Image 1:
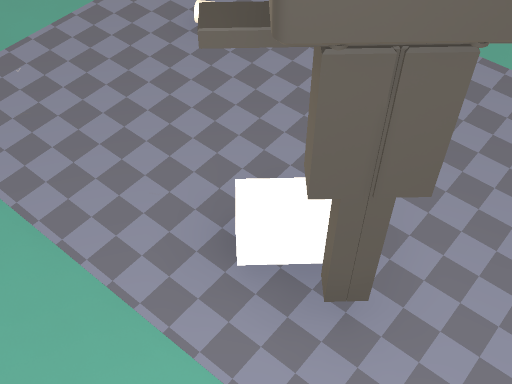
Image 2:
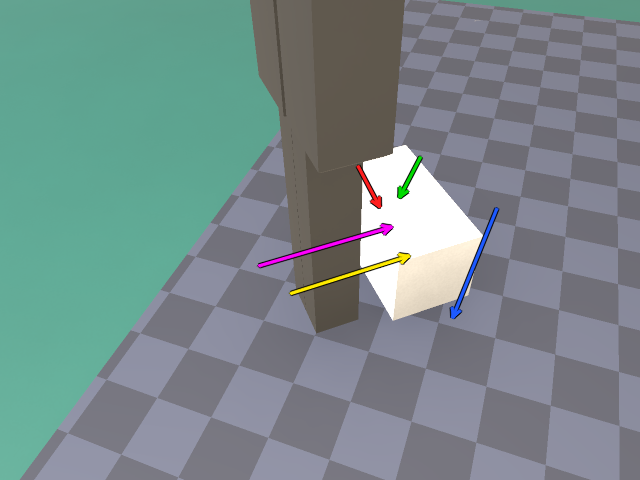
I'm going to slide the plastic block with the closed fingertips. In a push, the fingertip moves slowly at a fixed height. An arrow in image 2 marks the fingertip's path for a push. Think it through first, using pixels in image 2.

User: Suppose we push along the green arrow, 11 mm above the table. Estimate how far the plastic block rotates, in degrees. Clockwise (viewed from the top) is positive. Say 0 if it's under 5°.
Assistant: Center of mass: (399, 228)
Path: (420, 157) to (399, 196)
Looking along the push, its line passes 6 mm right of the center of mass.
Pushing on the right turns it counterclockwise.
Answer: -18
